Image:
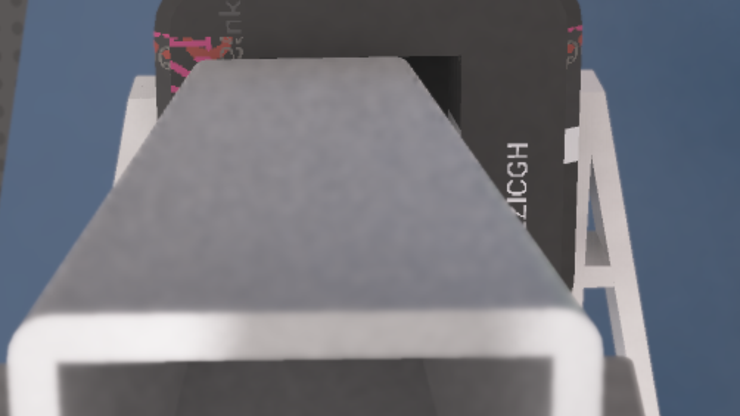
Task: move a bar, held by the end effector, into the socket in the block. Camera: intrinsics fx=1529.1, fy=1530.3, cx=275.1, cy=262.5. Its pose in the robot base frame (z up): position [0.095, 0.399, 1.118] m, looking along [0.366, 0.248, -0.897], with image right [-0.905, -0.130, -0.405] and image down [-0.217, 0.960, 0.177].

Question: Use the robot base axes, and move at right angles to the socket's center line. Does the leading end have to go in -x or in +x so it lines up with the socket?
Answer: -x
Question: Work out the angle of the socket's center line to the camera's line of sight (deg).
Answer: 10.9°
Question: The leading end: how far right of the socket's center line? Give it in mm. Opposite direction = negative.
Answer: -6.4
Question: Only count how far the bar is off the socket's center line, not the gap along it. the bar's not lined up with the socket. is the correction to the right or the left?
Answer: to the right
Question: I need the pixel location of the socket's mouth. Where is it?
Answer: (347, 169)
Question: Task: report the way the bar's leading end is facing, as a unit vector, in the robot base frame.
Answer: [0.39, 0.02, -0.92]
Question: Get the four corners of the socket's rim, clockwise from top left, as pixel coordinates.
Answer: (233, 59), (461, 55), (458, 276), (238, 279)
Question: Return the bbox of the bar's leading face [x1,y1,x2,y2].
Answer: [190, 56, 411, 275]
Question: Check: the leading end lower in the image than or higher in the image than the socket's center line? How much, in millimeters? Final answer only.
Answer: higher, 0.9 mm
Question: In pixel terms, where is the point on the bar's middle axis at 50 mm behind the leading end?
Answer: (303, 245)
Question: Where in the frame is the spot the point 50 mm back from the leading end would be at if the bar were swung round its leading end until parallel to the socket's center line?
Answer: (299, 256)
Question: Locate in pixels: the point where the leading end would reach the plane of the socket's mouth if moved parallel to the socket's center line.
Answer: (302, 163)
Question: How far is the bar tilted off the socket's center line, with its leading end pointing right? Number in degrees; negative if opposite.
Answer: -0.5
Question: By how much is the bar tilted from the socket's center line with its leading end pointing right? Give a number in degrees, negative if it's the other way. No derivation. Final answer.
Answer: -0.5
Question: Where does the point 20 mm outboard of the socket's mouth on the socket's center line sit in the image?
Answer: (351, 199)
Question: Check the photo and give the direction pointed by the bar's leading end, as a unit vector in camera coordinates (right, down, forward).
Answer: [0.02, -0.23, 0.97]
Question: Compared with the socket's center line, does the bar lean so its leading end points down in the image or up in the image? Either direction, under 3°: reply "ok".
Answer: ok
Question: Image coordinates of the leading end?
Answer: (302, 167)
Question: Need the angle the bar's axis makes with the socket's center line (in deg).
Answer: 1.4°
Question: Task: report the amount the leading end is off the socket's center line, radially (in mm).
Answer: 6.4 mm
